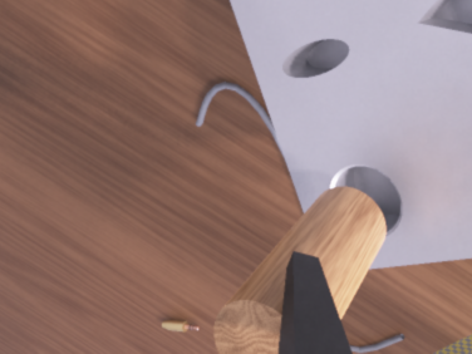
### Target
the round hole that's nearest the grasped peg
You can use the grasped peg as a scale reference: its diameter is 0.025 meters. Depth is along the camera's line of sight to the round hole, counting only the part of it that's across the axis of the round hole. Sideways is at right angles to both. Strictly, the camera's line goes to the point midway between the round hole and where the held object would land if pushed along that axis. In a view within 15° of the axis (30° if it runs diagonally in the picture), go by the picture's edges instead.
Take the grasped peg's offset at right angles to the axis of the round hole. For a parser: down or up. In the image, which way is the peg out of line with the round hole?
down
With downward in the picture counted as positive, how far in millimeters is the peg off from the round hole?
+0.9 mm
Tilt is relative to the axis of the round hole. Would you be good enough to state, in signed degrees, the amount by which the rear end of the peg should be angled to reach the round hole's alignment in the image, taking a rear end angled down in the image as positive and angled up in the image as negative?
-6°
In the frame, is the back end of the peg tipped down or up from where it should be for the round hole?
down
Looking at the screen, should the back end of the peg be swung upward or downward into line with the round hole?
upward
